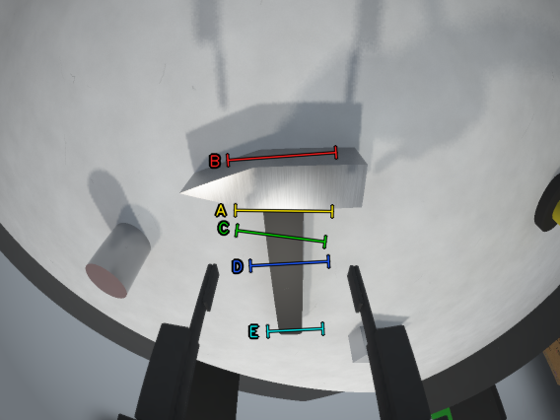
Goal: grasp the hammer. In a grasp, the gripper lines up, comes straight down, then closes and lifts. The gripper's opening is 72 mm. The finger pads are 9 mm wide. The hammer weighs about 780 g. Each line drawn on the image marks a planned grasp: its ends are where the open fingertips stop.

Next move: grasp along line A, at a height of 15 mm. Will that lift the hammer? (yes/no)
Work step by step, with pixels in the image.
Open fingertips: (235, 210) and (332, 211)
Way in: clear.
The fingers overlap it by 9 mm from their tips.
Width at the pads: 28 mm
Once gripped, the pads press on it head-on.
Weight: about 780 g
Center of mass: (288, 191), 17 mm horizontally from the middle of where it's gripped
The pads can hold that.
Answer: yes
